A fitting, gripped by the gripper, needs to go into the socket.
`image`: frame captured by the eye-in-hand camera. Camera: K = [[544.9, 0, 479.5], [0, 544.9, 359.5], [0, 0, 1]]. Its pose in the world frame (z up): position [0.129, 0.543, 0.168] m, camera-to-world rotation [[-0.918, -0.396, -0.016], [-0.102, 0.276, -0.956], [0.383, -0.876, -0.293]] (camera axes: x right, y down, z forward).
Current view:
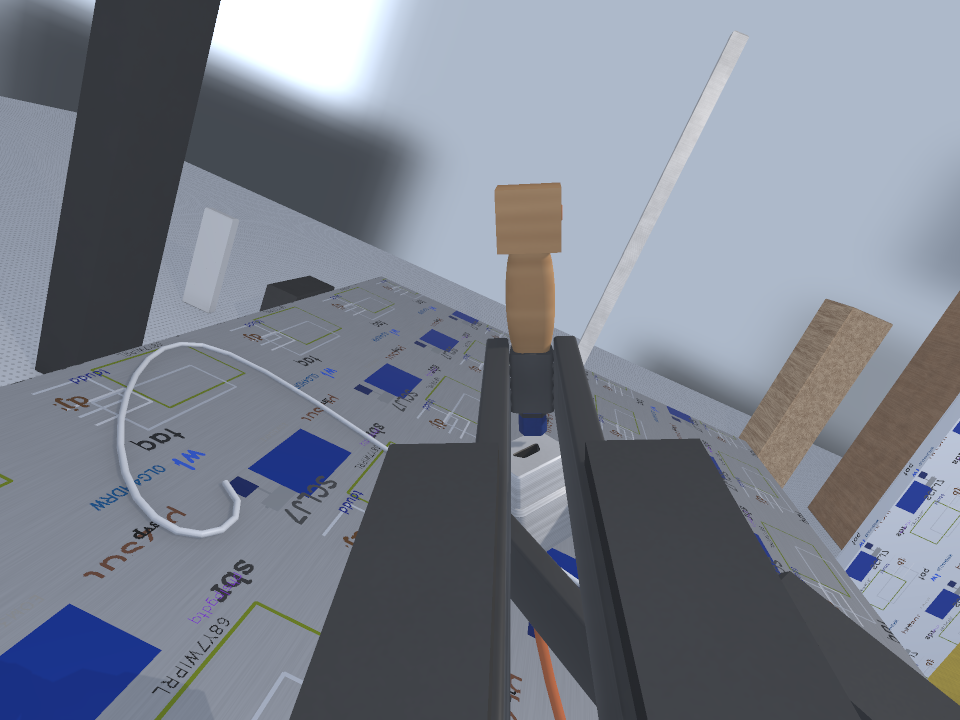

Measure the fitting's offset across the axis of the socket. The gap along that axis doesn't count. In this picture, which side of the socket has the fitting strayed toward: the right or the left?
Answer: It has strayed toward the right.
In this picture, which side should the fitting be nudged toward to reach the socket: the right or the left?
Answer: It should be nudged toward the left.
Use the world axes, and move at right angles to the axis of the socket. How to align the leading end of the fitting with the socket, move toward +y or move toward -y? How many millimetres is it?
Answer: +y, 4 mm
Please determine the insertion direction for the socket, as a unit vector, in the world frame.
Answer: [-0.41, -0.15, -0.90]
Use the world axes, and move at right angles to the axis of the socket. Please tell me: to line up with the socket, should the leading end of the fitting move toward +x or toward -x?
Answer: +x
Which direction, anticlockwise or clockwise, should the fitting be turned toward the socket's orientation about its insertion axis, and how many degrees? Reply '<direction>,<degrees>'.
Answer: anticlockwise,42
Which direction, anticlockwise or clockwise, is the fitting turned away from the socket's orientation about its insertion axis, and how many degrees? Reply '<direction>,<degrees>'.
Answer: clockwise,42
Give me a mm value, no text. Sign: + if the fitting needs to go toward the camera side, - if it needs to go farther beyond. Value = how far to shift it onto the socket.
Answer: 4
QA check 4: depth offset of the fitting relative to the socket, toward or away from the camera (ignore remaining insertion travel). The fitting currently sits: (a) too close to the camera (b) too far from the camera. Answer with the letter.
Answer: b
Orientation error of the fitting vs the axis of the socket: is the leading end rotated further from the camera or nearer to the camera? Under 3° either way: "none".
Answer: none
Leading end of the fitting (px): [532, 433]
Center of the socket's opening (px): [528, 451]
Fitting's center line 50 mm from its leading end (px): [528, 211]
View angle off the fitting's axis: 58°
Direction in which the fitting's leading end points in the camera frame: [0.06, 0.91, 0.41]
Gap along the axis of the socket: 2 mm
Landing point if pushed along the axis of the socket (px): [532, 442]
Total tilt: 1°
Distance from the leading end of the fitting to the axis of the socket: 4 mm
